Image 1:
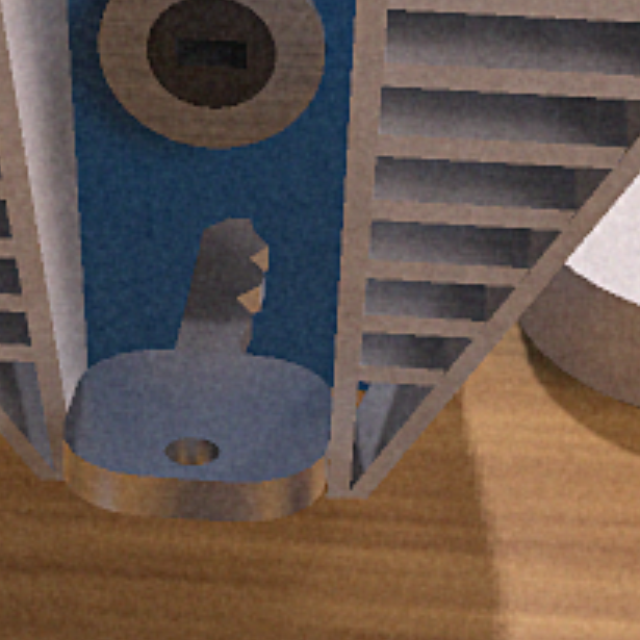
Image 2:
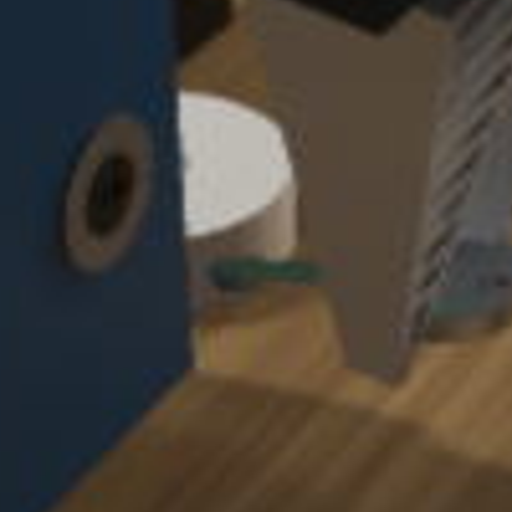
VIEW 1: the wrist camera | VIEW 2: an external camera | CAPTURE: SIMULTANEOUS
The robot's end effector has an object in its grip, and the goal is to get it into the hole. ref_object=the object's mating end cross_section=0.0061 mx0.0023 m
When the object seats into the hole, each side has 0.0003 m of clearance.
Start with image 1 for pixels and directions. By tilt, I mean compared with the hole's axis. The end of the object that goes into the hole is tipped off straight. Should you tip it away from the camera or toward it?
toward

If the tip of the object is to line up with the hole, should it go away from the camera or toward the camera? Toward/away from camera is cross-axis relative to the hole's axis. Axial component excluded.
toward

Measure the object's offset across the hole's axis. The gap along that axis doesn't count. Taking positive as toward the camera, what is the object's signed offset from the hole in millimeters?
-9.9 mm

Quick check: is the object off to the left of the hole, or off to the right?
It's off to the right.

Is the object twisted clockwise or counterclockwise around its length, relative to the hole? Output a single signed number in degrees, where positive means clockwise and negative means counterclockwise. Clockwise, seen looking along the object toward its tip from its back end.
0

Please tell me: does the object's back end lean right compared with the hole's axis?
no

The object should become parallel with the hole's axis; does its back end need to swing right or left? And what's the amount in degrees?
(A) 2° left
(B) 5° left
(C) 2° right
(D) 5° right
C
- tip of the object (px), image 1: (239,230)
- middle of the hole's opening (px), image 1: (211,53)
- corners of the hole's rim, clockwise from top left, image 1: (175,37), (247,41), (246,68), (175,64)
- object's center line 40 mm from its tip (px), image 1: (196,446)
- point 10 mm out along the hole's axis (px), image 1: (201,112)
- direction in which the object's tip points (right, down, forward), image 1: [0.07, -0.50, 0.86]
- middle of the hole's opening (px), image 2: (109,194)
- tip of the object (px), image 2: (213,270)
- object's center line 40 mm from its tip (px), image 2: (471,292)
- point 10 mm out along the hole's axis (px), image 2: (174,213)
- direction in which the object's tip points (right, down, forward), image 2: [-0.87, -0.08, 0.48]
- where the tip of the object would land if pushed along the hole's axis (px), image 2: (130,245)
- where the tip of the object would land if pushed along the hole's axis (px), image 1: (250,148)
